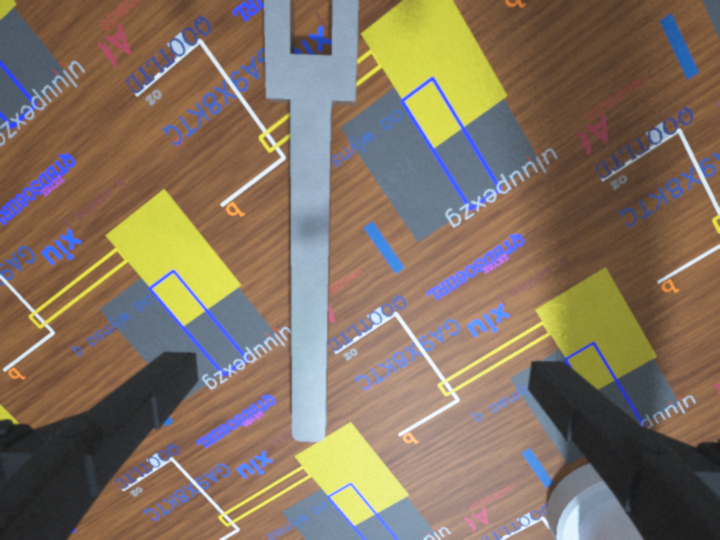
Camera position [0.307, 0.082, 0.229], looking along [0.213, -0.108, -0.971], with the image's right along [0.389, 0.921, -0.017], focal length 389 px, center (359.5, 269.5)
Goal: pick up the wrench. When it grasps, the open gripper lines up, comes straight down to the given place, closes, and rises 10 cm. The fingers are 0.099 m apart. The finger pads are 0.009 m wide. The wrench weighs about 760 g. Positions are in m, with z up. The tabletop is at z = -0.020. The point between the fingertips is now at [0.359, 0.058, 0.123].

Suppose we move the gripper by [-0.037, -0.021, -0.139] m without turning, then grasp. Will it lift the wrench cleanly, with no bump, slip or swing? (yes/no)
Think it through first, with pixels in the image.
Open fingertips: [233, 224] and [389, 227]
Their height above the table: 0.005 m
Way in: clear.
The fingers overlap it by 0.009 m from their tips.
Width at the pads: 0.022 m
Once gripped, the pads press on it head-on.
Weight: about 760 g
Center of mass: [311, 225], 0.001 m horizontally from the middle of where it's gripped
The pads can hold that.
Answer: yes
